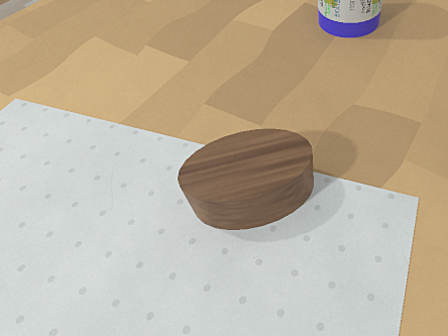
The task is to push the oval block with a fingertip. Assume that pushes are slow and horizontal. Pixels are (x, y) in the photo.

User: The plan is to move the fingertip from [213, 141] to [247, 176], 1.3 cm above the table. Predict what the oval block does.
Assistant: It slides along with almost no turn.
